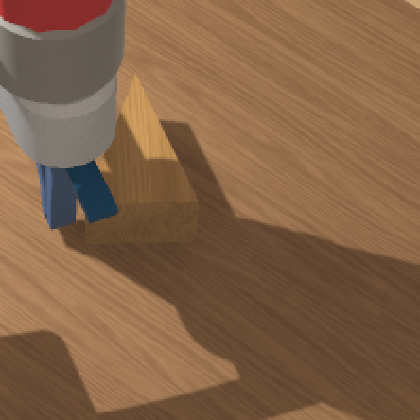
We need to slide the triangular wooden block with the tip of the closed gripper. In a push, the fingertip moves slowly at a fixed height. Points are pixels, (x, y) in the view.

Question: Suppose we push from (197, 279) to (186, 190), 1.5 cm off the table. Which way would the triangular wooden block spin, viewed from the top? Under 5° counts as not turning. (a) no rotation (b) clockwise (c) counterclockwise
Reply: c

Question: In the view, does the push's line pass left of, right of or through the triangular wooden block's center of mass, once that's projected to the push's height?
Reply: Right of it

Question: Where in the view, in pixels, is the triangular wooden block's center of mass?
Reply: (138, 179)

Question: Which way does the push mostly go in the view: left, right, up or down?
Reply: up
